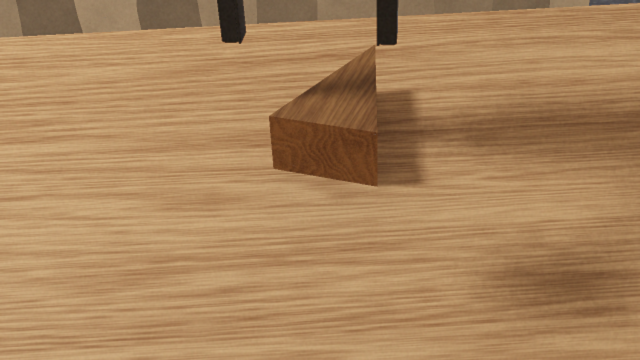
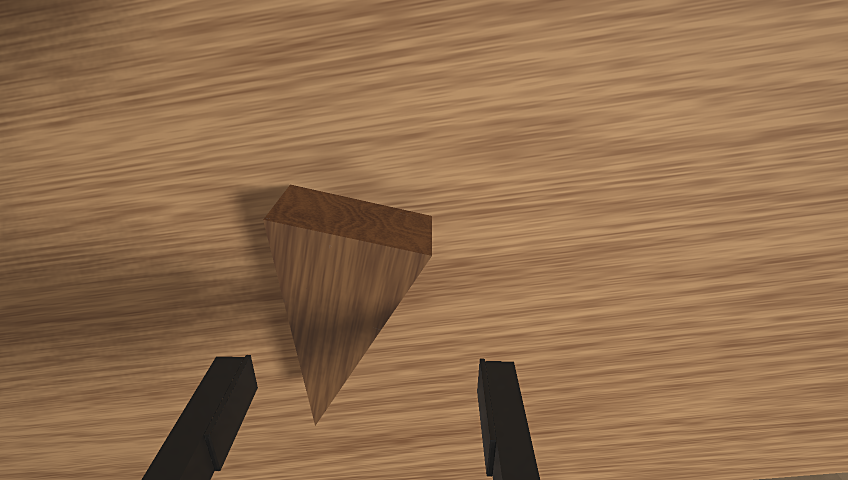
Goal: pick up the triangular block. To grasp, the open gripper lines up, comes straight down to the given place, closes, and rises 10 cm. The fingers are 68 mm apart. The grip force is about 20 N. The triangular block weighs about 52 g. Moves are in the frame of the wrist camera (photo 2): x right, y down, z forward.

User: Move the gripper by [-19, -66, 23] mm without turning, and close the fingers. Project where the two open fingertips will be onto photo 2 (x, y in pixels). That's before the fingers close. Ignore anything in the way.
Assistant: [225, 166] and [417, 168]

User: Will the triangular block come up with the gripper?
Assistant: No
